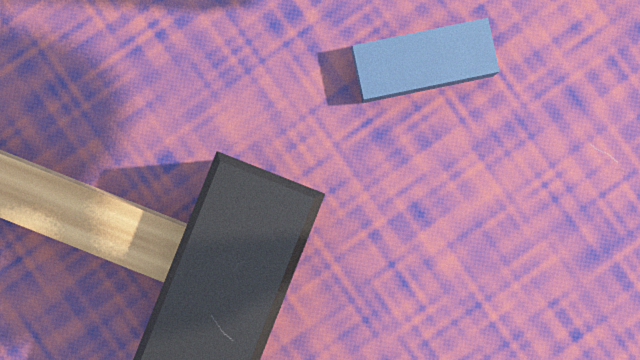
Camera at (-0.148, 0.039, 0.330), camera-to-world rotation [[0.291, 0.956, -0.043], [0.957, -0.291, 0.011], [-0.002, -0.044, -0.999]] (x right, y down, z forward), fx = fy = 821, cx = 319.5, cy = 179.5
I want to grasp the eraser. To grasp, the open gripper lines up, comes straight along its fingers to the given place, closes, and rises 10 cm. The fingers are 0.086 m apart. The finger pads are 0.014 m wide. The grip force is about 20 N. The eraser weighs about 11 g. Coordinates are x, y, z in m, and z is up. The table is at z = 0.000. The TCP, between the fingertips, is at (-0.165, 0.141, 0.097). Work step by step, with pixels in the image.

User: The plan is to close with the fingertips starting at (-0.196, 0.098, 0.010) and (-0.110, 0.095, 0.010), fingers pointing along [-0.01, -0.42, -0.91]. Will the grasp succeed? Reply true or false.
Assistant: Open fingertips: (429, 56) and (490, 268)
Their height above the table: 0.010 m
Way in: a finger hits the eraser at (445, 43).
Answer: false
